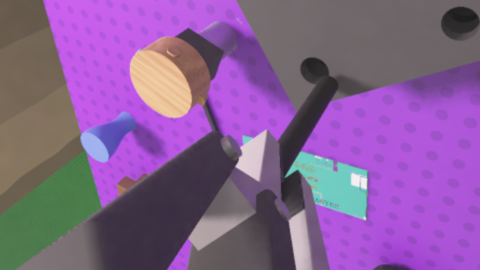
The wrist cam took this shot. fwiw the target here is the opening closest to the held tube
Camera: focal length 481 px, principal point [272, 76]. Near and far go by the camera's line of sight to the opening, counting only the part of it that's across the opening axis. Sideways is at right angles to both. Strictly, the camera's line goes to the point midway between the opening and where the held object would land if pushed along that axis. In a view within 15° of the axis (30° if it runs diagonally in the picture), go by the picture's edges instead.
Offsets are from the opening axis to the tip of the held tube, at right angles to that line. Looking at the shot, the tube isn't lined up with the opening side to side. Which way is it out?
Right
